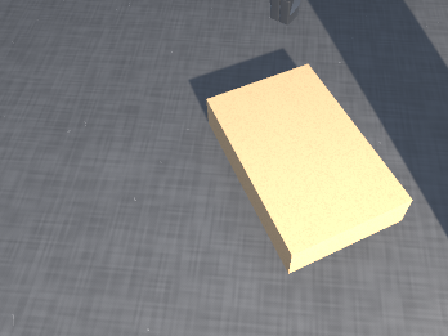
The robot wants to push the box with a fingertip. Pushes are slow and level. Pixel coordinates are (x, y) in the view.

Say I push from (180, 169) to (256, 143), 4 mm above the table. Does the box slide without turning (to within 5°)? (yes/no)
no

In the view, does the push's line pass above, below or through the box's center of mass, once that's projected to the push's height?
Above it
